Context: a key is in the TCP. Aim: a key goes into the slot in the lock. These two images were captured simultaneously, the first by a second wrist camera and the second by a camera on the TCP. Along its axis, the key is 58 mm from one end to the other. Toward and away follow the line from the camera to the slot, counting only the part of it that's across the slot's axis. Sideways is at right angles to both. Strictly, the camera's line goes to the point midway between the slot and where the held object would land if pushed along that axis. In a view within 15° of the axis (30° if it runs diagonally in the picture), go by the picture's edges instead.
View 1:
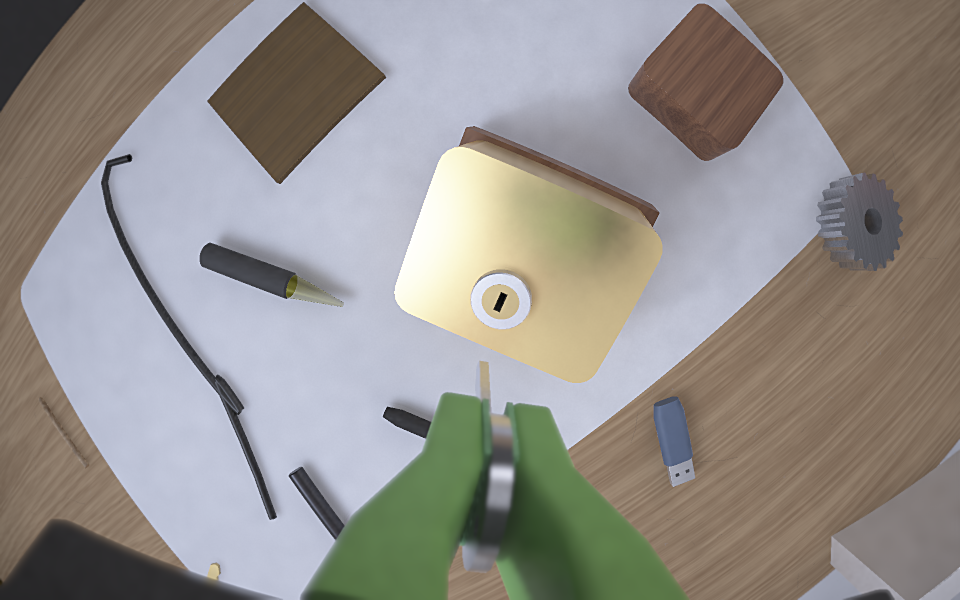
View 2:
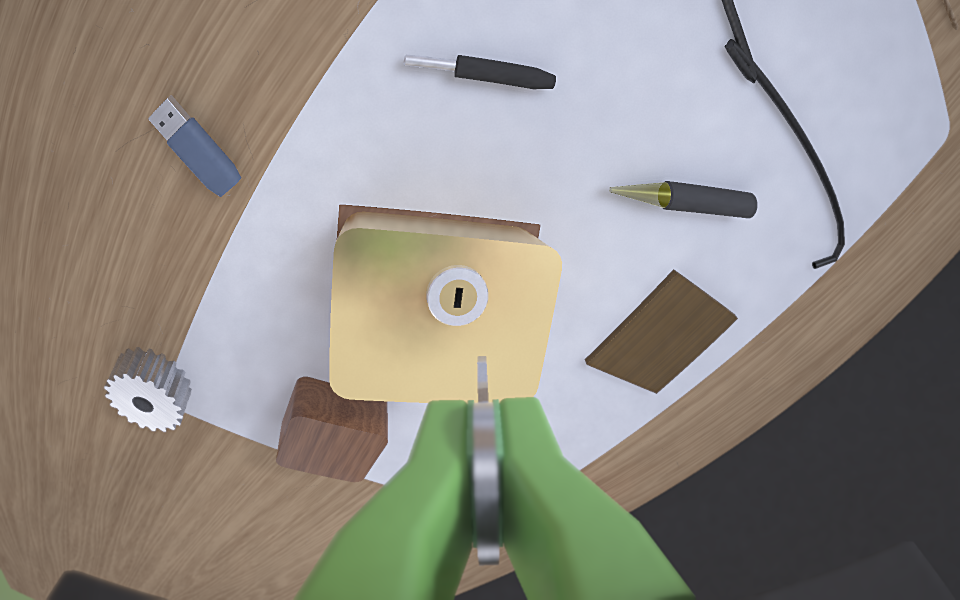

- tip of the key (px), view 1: [481, 367]
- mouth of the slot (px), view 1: [500, 302]
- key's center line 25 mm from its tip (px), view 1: [483, 427]
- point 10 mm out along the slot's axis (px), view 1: [496, 314]
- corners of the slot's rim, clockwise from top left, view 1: [500, 291], [507, 294], [499, 312], [493, 309]
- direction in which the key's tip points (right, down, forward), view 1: [-0.01, -0.38, 0.93]
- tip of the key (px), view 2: [481, 359]
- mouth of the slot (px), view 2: [458, 297]
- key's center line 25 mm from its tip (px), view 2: [483, 418]
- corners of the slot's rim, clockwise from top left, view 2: [456, 287], [463, 287], [460, 308], [453, 307]
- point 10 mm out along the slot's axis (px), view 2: [463, 307]
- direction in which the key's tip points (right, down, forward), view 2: [-0.01, -0.38, 0.93]
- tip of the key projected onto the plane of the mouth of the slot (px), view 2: [455, 301]
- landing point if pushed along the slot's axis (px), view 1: [504, 300]

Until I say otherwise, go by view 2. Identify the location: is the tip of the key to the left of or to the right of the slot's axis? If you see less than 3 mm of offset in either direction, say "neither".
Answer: neither

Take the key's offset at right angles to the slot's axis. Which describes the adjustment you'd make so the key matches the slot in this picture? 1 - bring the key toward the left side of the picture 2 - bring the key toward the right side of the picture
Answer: 2

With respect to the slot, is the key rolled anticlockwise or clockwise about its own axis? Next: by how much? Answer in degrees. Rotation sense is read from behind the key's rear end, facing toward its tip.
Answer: 10° anticlockwise

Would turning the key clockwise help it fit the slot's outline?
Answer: Yes.

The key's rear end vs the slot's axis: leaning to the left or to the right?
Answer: left

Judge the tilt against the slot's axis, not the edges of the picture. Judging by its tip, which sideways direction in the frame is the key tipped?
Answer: Right

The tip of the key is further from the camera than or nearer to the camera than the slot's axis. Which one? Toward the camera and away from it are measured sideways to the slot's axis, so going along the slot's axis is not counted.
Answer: further

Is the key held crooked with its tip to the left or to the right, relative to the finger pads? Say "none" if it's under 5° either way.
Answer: none
